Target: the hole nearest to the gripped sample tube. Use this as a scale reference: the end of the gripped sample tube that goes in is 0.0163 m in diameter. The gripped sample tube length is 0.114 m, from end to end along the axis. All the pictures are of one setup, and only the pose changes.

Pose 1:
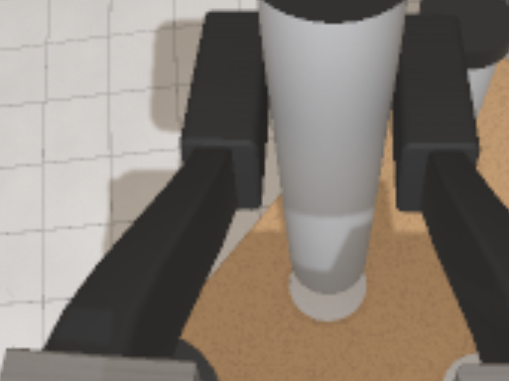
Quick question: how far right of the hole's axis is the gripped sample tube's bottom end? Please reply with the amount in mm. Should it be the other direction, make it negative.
0

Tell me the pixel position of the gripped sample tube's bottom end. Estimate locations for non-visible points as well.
[328, 259]

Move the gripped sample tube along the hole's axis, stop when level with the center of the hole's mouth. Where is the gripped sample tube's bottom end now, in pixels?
[327, 282]

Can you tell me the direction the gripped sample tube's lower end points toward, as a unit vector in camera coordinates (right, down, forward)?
[-0.02, 0.47, 0.88]

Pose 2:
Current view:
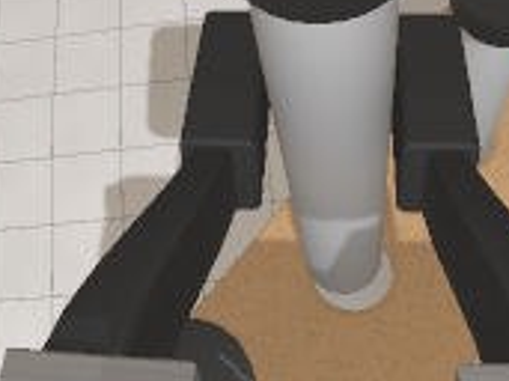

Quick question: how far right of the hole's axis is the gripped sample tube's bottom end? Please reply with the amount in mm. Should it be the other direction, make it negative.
-2

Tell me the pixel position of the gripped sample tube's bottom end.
[343, 259]

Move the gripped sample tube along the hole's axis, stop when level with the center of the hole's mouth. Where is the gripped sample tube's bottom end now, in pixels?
[342, 275]

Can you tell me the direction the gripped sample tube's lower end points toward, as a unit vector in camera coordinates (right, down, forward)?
[0.03, 0.47, 0.88]

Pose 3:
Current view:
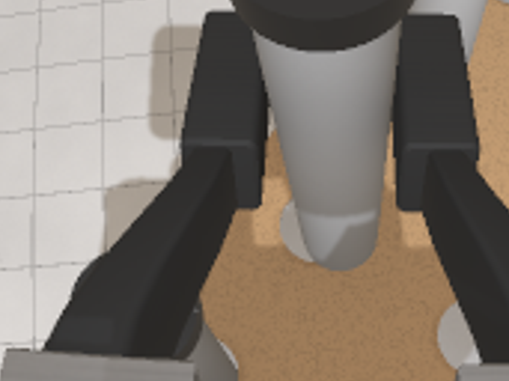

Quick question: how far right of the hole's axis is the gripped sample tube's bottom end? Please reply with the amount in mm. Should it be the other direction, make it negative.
5

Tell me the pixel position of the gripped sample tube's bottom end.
[340, 236]

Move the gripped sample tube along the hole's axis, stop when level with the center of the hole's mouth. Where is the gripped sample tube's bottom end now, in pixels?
[339, 246]

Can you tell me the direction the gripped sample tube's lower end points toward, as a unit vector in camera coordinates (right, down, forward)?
[0.02, 0.40, 0.91]

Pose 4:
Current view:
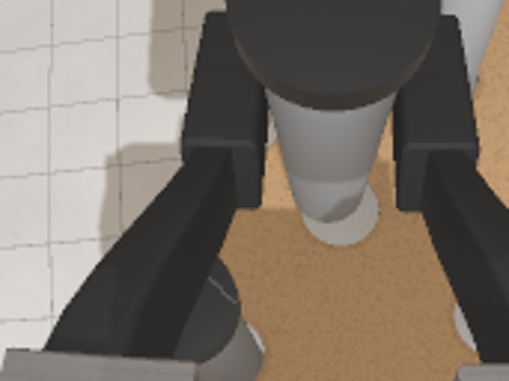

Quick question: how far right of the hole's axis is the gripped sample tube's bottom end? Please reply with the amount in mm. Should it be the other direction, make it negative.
-3

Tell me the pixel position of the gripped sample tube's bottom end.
[327, 187]

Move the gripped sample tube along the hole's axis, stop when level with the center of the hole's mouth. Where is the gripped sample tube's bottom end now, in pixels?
[327, 205]

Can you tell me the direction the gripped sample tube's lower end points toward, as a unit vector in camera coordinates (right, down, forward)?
[-0.02, 0.26, 0.96]

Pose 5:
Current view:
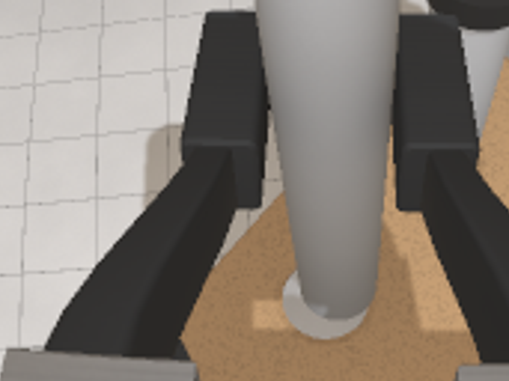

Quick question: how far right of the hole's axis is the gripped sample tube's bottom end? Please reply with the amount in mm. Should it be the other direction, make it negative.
3

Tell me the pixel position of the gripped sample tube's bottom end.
[338, 285]

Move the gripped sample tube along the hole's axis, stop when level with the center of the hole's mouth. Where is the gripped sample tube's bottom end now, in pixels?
[338, 286]

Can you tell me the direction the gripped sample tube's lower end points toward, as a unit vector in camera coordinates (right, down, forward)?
[0.01, 0.54, 0.84]

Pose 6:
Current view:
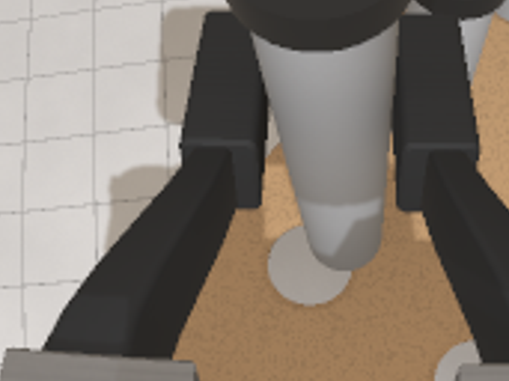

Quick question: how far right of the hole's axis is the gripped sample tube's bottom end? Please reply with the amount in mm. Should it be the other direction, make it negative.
8

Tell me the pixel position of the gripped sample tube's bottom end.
[344, 235]

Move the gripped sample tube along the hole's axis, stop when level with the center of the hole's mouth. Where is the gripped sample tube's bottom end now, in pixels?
[344, 236]

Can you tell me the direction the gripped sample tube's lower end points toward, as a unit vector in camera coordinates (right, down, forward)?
[0.03, 0.40, 0.91]
